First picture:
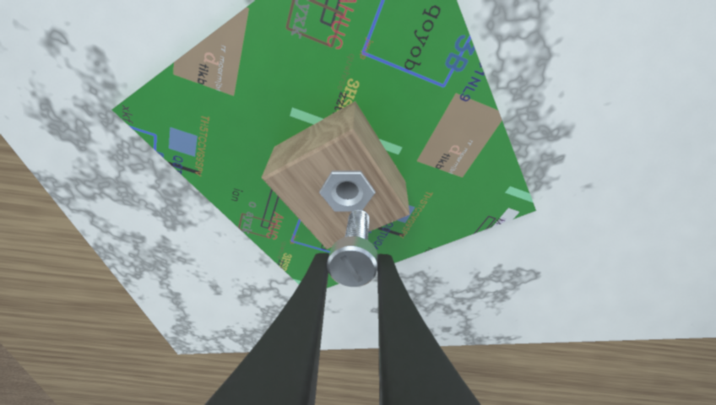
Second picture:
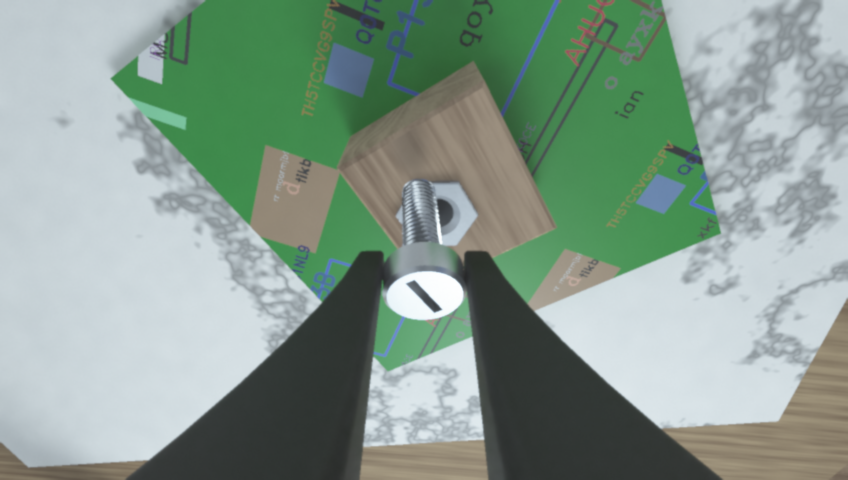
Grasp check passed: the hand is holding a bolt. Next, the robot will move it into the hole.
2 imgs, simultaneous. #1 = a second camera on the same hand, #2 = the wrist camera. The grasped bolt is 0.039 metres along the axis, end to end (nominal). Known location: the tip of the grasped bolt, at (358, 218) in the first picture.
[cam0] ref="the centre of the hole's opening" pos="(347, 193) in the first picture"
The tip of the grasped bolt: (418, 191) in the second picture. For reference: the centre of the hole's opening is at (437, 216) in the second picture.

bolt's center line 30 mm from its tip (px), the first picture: (353, 255)
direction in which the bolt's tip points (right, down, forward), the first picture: [0.07, -0.45, 0.89]
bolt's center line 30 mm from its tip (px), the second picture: (423, 268)
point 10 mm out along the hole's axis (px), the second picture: (437, 233)
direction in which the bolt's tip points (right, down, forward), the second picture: [-0.04, -0.69, 0.72]
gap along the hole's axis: 5 mm
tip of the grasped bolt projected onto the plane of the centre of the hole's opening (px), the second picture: (419, 184)
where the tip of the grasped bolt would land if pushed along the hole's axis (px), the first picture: (359, 211)
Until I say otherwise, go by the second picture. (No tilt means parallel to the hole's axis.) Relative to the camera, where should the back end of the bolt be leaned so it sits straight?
Toward the camera
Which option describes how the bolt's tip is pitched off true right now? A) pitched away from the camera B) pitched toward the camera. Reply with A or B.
B
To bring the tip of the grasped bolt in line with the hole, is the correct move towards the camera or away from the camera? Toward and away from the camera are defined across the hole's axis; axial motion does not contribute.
away
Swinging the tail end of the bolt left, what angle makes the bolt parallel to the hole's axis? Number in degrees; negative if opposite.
2
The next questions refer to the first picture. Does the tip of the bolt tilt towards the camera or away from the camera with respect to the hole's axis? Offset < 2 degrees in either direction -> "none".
away
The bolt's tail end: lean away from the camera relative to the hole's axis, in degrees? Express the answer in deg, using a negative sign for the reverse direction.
-11
